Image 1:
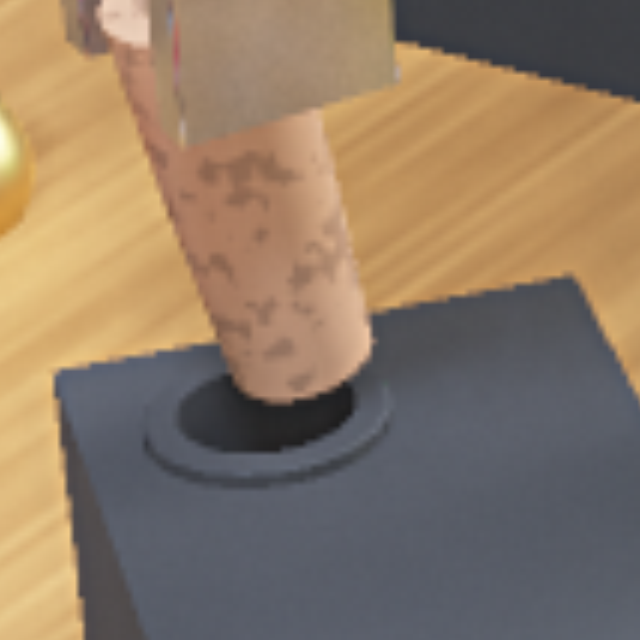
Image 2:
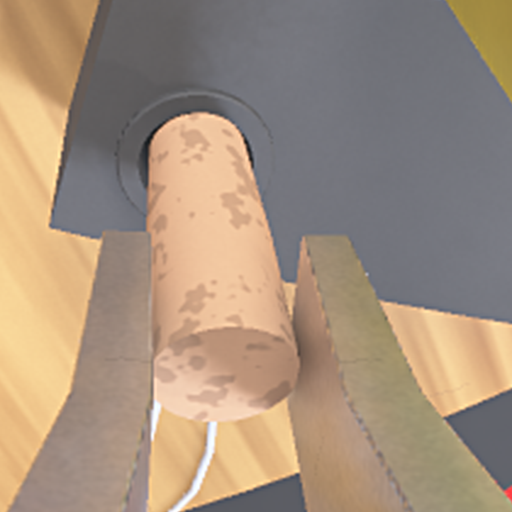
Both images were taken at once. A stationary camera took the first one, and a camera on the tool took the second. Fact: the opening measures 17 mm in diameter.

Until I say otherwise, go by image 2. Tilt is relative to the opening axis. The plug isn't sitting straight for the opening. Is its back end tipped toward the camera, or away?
Away
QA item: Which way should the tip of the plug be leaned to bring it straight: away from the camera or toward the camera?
The tip should be leaned 11° away from the camera.
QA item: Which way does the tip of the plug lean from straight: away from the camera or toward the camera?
The tip leans 11° toward the camera.
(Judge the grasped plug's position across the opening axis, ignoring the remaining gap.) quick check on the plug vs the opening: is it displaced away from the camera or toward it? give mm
toward the camera, 4.3 mm
